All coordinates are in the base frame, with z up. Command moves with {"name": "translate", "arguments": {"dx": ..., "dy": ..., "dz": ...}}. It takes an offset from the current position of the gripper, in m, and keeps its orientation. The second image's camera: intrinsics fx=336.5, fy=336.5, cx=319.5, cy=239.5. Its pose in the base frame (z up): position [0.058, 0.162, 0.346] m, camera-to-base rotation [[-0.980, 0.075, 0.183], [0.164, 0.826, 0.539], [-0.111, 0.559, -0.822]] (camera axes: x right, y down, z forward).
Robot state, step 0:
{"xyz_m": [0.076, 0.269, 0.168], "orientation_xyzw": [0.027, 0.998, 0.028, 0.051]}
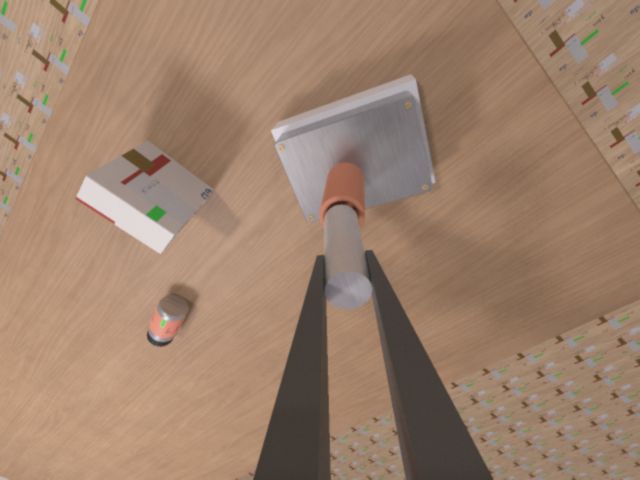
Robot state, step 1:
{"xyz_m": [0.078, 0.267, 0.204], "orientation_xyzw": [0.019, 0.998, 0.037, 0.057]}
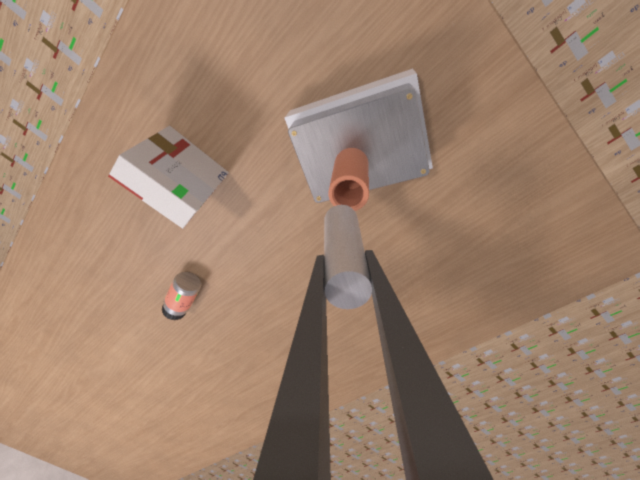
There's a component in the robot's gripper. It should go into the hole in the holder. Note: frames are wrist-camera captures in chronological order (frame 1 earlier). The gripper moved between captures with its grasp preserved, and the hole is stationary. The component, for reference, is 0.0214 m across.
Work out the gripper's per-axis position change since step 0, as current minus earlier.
[0.002, -0.002, 0.036]
